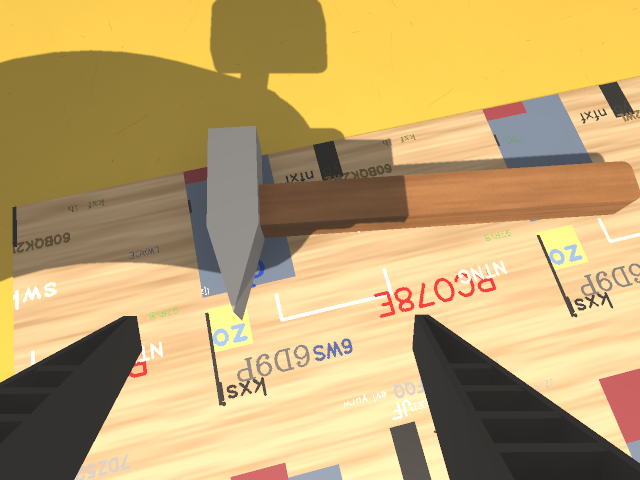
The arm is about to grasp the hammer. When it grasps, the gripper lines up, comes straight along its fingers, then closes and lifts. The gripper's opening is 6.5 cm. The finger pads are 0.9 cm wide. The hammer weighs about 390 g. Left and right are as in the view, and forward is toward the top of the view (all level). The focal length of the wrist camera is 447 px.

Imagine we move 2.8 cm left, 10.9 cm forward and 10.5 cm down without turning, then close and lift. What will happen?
It's held firmly, and lifts cleanly.
